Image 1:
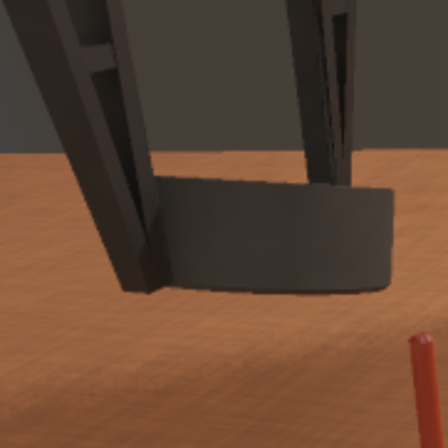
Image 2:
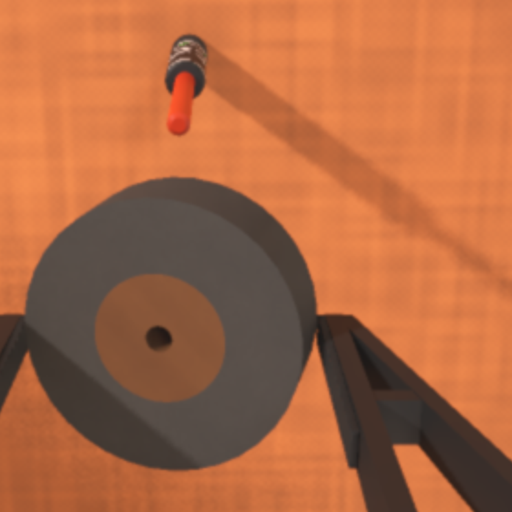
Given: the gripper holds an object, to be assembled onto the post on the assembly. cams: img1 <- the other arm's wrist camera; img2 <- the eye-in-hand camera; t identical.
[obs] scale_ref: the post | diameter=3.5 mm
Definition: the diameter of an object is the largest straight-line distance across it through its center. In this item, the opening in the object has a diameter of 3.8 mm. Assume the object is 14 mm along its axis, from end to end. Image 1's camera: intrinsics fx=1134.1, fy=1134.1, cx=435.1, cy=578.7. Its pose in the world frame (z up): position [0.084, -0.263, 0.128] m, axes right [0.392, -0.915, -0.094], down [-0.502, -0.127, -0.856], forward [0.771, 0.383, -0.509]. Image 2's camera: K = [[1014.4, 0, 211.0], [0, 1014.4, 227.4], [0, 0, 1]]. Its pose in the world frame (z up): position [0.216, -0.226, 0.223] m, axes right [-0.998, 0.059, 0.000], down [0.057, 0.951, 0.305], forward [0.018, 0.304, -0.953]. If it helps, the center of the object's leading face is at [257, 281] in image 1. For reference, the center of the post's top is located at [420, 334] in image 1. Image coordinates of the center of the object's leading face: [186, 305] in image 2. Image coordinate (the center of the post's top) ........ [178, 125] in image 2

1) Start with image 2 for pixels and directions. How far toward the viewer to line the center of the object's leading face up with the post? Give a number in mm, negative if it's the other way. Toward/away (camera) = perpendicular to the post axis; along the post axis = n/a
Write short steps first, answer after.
Image 2: leading end at [186, 305], post at [178, 125]
Image 1: leading end at [257, 281], post at [420, 334]
Let g be the gap along the axis, d the offset away from image 2's camera, and s the offset to the right in image 2
s ≈ 3.6 mm
In image 2 it looks 26.0 mm out along the axis: 0.21 g + 0.98 d - 0.06 s = 26.0
In image 1 it looks 10.0 mm out along the axis: 0.95 g + 0.18 d - 0.26 s = 10.0
Solving: g = 6.7 mm, d = 25.3 mm
So: 25.3
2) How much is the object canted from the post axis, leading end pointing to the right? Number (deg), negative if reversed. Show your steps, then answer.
Leading end at [186, 305]
10 mm back along its center line: [167, 329]
If it were straight, that would be at [184, 332]
The difference has a component of 17.9 px to the left
At about 7.23 px/mm, that's 17.9 / 7.23 = 2.5 mm
Its rear end leans asin(2.5 / 10) = 14° that way, so its leading end points to the right
So: 14
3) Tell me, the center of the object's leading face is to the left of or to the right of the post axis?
Right
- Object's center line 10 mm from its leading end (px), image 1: [257, 209]
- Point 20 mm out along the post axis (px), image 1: [405, 187]
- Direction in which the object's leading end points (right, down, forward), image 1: [-0.05, 0.94, 0.33]
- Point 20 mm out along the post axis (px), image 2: [173, 157]
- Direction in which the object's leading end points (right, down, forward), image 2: [0.25, -0.26, 0.93]
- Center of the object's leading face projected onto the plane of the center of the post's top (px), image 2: [187, 288]
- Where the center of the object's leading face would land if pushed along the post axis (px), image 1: [265, 326]
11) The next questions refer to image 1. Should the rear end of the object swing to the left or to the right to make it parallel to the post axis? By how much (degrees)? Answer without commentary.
10 degrees left
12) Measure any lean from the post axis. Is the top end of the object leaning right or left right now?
Right
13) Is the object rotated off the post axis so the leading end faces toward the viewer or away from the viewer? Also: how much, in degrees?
11 degrees toward
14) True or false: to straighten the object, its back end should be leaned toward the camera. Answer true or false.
true
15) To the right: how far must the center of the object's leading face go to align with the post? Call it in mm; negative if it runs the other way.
22.1
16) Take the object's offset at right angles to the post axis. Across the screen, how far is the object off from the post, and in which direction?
22.1 mm to the left
